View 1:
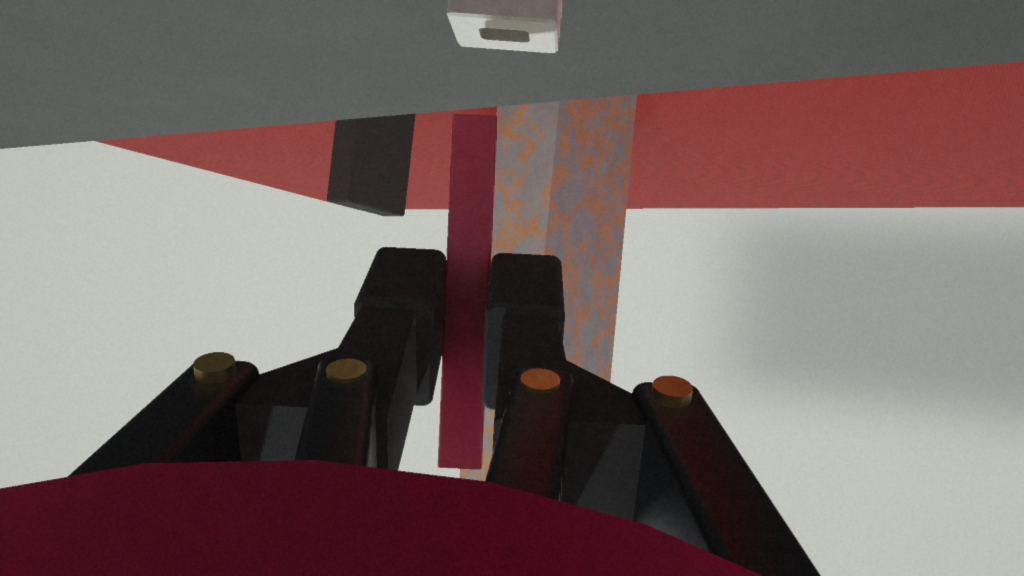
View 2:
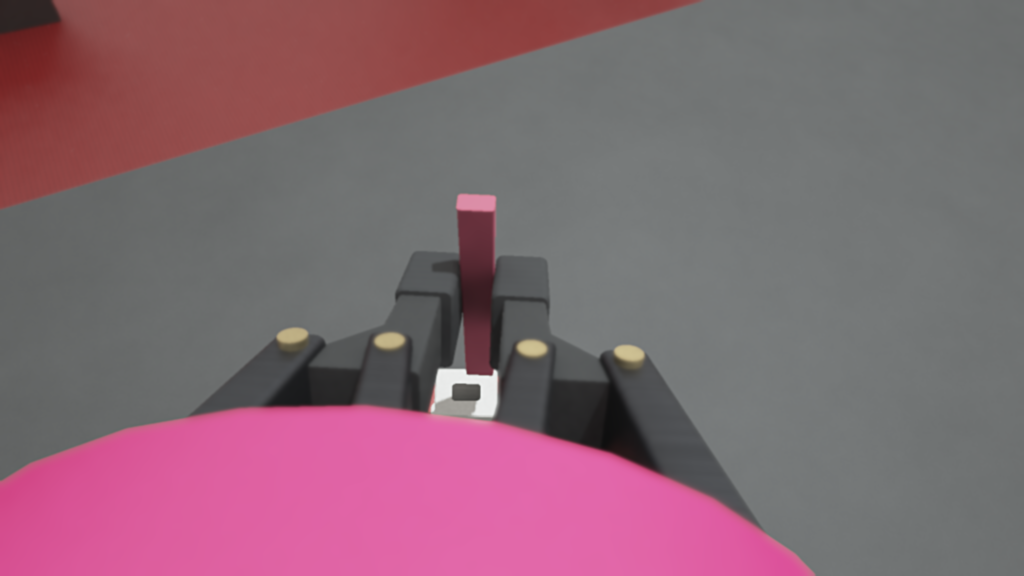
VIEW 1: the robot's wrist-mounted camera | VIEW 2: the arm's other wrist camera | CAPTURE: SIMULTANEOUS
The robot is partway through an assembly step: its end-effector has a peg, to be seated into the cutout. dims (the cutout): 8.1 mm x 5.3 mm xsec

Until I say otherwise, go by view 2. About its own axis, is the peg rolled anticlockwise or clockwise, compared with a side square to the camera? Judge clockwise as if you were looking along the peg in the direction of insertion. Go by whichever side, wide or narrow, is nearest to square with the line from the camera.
clockwise
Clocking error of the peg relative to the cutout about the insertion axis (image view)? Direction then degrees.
CW 4 deg
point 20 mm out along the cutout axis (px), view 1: [491, 158]
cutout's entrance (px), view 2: [466, 392]
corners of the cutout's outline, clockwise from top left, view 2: [451, 383], [481, 383], [481, 401], [451, 400]
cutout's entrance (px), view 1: [504, 35]
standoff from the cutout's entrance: 14 mm
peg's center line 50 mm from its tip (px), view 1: [461, 427]
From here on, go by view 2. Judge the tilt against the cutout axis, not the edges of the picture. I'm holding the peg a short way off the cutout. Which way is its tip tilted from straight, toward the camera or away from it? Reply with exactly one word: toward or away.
toward
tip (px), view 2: [480, 368]
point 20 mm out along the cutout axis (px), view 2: [467, 356]
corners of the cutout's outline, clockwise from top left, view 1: [477, 27], [528, 31], [530, 43], [481, 39]
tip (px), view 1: [475, 116]
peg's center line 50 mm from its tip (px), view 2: [476, 226]
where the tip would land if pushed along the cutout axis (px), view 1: [483, 33]
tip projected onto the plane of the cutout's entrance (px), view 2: [478, 391]
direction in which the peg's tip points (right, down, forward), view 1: [0.05, -1.00, -0.03]
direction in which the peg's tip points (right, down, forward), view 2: [-0.03, 0.66, 0.75]
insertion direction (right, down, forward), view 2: [-0.08, 0.58, 0.81]
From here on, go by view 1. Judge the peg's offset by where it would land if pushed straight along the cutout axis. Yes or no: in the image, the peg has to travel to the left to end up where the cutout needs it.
No
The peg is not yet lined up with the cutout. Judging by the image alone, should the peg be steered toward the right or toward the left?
Toward the right
